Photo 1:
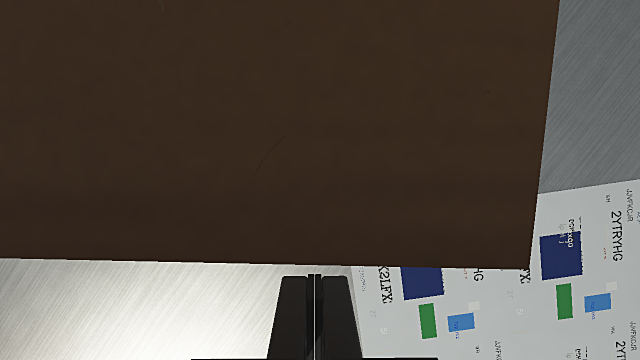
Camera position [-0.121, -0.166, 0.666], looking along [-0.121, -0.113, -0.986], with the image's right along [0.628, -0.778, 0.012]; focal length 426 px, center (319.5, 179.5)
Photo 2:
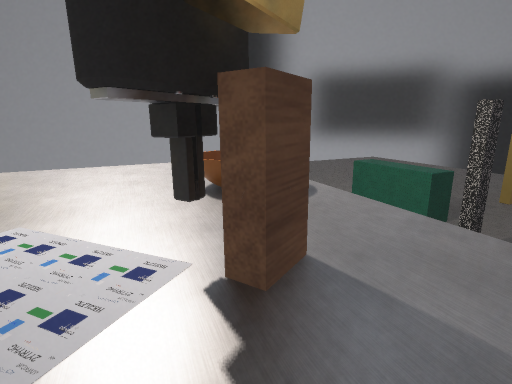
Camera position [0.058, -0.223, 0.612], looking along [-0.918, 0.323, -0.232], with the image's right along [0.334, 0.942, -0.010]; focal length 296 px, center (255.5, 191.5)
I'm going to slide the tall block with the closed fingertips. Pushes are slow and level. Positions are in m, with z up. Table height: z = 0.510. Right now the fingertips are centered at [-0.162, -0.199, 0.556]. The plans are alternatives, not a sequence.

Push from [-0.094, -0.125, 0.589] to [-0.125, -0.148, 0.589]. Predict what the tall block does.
It starts to tip over.

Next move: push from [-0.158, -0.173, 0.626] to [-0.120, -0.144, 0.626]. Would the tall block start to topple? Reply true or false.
true

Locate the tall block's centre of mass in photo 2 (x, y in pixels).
[268, 177]
